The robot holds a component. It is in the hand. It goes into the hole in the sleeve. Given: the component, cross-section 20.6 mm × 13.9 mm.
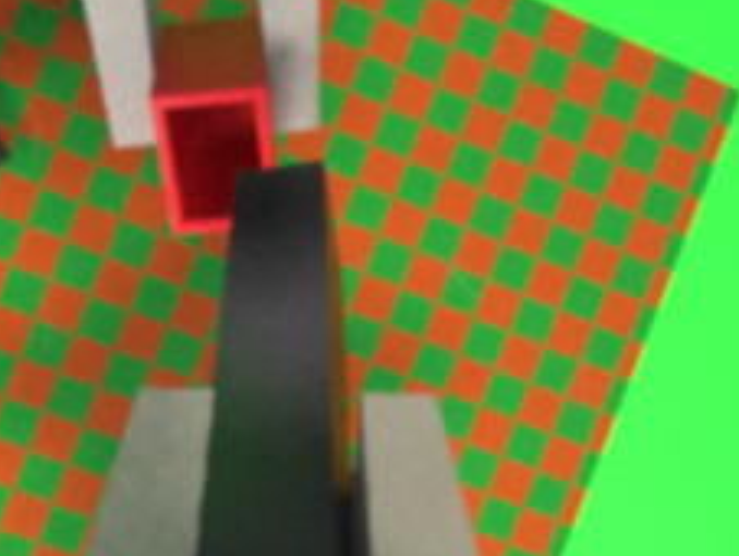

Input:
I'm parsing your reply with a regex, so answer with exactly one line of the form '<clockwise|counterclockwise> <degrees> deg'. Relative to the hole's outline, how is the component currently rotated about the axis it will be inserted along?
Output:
counterclockwise 5 deg

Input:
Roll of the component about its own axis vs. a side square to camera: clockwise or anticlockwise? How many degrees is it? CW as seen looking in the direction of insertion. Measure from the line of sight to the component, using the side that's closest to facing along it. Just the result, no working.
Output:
Anticlockwise, 11°

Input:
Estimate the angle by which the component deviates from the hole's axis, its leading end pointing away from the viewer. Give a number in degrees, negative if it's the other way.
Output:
-1

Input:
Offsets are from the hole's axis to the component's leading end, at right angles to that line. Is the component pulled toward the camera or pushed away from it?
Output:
pushed

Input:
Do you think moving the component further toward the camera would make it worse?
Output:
No

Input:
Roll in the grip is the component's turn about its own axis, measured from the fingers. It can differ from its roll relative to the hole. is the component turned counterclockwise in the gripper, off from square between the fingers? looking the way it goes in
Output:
yes

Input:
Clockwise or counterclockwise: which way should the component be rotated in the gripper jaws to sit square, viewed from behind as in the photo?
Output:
Clockwise

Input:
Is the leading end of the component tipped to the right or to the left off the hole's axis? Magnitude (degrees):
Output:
Right, 4°

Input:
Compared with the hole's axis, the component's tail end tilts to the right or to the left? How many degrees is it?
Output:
Left, 4°

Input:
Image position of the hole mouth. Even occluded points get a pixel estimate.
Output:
(218, 165)

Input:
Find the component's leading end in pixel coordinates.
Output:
(290, 220)

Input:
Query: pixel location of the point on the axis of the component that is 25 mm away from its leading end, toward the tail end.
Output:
(288, 311)

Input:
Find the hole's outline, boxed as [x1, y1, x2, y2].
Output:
[164, 101, 267, 223]

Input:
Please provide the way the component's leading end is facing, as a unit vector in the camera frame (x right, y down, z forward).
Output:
[0.01, -0.63, 0.78]

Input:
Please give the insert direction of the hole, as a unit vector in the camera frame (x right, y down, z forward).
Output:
[-0.05, -0.61, 0.79]

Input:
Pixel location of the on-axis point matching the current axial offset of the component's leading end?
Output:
(216, 214)

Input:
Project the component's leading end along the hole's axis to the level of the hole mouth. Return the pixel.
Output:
(286, 170)
